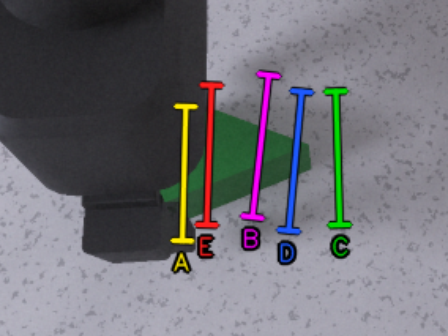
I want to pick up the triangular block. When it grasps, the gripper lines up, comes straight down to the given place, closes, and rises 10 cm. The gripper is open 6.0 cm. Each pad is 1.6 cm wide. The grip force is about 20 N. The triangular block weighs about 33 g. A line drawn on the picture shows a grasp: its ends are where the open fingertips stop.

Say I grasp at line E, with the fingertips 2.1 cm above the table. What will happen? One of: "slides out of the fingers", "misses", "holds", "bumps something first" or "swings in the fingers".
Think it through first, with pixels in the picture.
Open fingertips: (211, 85) and (206, 224)
Way in: clear.
The fingers overlap it by 0.5 cm from their tips.
Width at the pads: 3.8 cm
Once gripped, the pads press on it about 25° from head-on.
Weight: about 33 g
Center of mass: (215, 158), 0.1 cm horizontally from the middle of where it's gripped
The pads can hold that.
Answer: holds
